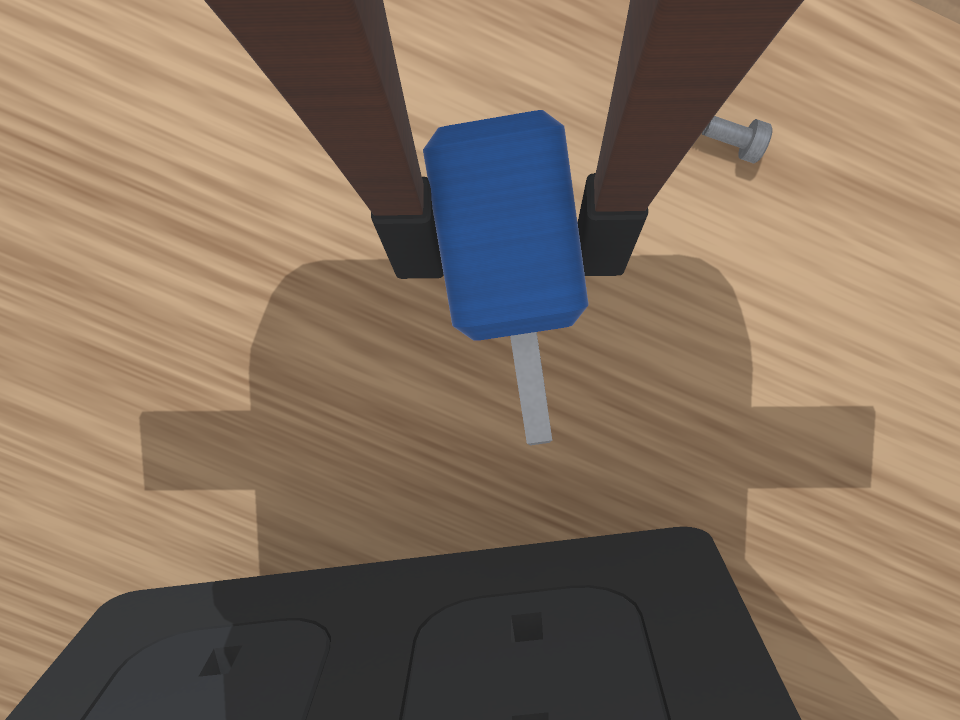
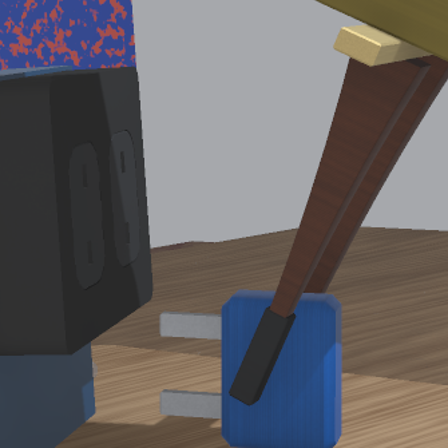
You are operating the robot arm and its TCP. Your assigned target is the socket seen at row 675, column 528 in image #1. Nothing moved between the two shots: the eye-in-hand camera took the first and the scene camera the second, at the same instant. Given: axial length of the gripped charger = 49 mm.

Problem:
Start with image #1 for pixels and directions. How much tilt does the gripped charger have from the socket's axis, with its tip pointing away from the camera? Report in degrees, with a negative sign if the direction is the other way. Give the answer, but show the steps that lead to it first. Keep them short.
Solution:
If it were straight, the gripped charger would be seen about 70° from end-on
It's seen about 74° from end-on
Its back end leans 74 - 70 = 4° away from the camera, so its tip points toward the camera
Final answer: -4
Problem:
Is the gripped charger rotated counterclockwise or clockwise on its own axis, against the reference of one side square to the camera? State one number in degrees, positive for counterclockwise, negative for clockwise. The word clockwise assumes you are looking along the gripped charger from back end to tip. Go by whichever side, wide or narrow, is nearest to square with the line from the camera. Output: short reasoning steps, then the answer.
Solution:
Across its tip, its midline runs from (526, 421) to (549, 418)
Square to the camera, that would run from (526, 422) to (549, 418)
So it's rolled about 1° clockwise
Final answer: -1
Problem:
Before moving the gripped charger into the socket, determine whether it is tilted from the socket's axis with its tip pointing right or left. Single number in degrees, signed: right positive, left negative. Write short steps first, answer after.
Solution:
Tip at (537, 420)
30 mm back along its center line: (511, 247)
If it were straight, that would be at (513, 248)
The difference has a component of 1.8 px left
At about 6.1 px/mm, that's 1.8 / 6.1 = 0.3 mm
Its back end leans asin(0.3 / 30) = 1° that way, so its tip points right
Final answer: +1
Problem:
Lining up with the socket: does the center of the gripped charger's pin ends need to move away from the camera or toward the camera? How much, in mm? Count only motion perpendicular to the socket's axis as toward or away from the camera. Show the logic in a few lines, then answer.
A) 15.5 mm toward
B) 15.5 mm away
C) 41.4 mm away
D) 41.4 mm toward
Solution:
Image #1: tip at (537, 420), socket at (528, 675)
Image #2: tip at (161, 362), socket at (87, 214)
Let g be the gap along the axis, d the offset away from image #1's camera, and s the offset to the right in image #1
s ≈ 6.9 mm
In image #1 it looks 40.4 mm out along the axis: 0.81 g + 0.59 d - 0.02 s = 40.4
In image #2 it looks 42.0 mm across the axis (down is positive): 0.99 d + 0.14 s = 42.0
Solving: g = 19.9 mm, d = 41.4 mm
Final answer: D
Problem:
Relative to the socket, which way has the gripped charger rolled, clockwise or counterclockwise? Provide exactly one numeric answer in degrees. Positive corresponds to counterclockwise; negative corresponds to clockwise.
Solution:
0
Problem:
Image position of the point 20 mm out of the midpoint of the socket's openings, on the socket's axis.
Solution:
(507, 538)
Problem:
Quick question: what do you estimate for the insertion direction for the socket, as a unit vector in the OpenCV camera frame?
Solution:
[0.15, 0.95, 0.27]
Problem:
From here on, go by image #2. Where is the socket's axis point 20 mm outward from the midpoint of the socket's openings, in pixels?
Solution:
(155, 212)
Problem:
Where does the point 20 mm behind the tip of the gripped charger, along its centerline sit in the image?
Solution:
(231, 367)
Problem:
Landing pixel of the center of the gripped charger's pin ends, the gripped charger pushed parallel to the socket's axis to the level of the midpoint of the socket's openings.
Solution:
(92, 363)
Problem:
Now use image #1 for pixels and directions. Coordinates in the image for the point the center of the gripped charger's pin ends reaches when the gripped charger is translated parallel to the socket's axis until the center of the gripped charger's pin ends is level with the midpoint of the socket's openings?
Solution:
(552, 524)
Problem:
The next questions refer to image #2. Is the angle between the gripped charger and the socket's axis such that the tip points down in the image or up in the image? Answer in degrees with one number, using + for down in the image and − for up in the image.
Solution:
-4
